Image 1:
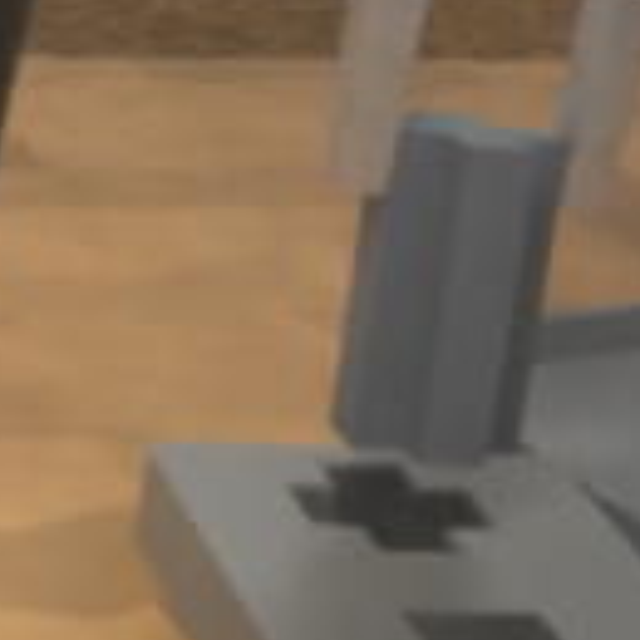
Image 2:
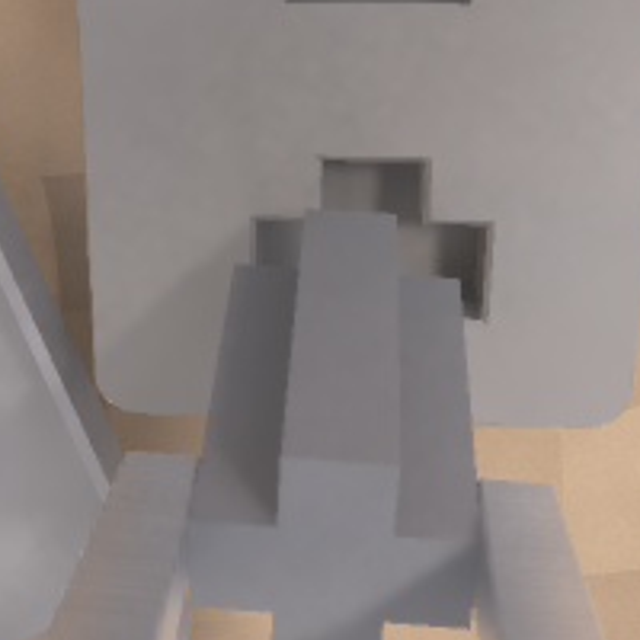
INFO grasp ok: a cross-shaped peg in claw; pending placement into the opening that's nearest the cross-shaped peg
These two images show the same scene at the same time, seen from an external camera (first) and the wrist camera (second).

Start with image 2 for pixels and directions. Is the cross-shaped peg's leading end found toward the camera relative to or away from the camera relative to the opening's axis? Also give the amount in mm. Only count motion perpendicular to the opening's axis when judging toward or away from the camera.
0.8 mm away

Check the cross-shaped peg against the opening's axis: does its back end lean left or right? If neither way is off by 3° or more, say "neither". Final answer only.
neither

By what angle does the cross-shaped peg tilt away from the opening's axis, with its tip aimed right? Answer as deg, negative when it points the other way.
0

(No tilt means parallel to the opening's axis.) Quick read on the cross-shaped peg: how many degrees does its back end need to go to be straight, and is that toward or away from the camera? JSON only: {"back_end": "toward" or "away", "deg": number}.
{"back_end": "toward", "deg": 9}

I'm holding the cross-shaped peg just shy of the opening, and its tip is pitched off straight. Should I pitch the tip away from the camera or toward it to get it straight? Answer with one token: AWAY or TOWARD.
AWAY

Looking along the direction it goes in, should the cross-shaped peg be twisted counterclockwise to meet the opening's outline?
Yes.

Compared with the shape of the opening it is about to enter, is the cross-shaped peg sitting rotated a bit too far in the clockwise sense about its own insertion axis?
Yes
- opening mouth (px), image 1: (391, 506)
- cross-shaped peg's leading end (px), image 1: (422, 441)
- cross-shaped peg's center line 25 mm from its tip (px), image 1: (443, 308)
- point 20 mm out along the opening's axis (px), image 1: (413, 407)
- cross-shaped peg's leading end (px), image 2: (343, 309)
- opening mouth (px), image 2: (369, 272)
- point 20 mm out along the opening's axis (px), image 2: (369, 323)
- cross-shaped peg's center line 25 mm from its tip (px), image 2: (339, 407)
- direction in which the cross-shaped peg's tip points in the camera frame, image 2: [0.10, -0.52, 0.85]
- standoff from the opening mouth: 13.1 mm
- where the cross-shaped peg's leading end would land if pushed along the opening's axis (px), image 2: (345, 276)
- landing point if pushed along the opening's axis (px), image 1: (408, 504)

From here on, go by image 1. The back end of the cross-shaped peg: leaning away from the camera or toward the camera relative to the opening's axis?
away

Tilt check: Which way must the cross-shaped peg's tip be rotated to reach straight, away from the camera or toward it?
The tip must be rotated 8° away from the camera.
